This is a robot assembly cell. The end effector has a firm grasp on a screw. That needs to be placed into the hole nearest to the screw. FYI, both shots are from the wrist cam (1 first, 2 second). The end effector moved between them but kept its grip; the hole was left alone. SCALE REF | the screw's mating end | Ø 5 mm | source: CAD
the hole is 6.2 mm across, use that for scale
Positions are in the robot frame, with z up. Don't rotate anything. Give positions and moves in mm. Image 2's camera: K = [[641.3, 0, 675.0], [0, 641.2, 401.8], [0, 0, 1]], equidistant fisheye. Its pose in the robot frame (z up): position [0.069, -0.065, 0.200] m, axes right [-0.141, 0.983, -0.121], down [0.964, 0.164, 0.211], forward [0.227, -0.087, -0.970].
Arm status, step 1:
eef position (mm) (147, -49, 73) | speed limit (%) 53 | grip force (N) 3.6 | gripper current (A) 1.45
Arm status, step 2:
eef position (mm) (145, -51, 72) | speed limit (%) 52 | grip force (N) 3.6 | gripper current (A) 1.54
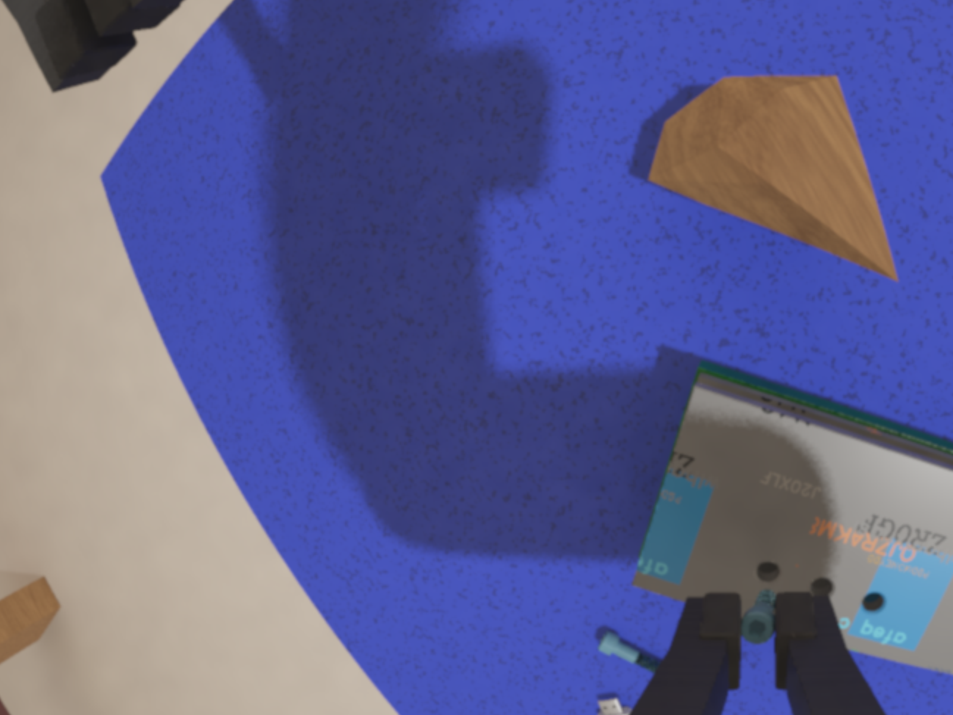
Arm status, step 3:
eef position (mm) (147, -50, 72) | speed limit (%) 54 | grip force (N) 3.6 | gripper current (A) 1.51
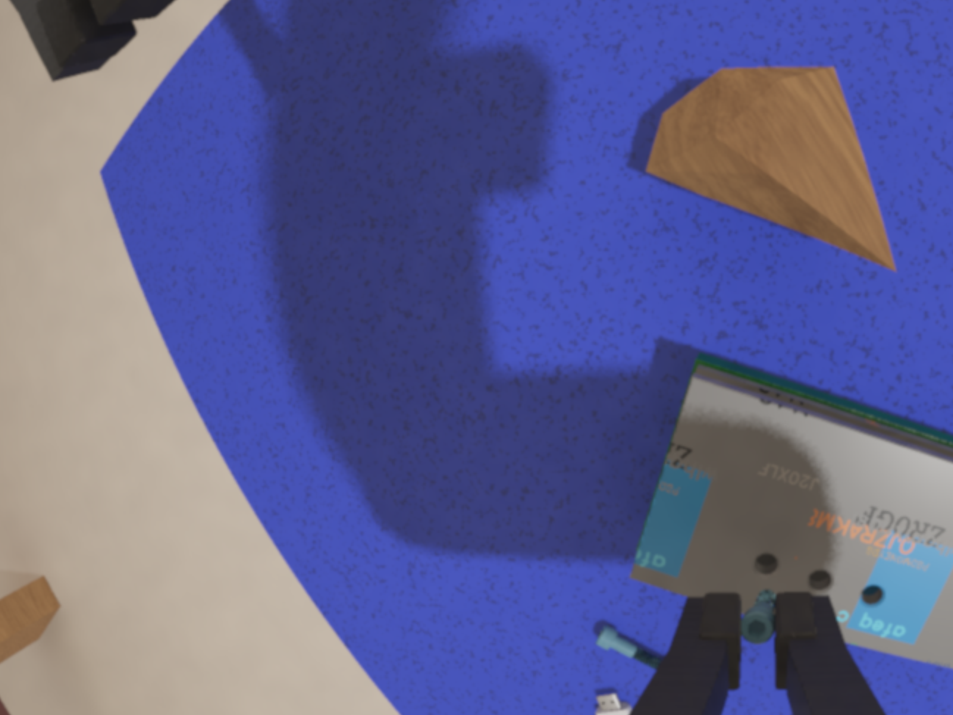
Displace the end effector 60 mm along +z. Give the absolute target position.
(147, -50, 132)
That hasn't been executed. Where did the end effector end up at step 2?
(145, -51, 72)
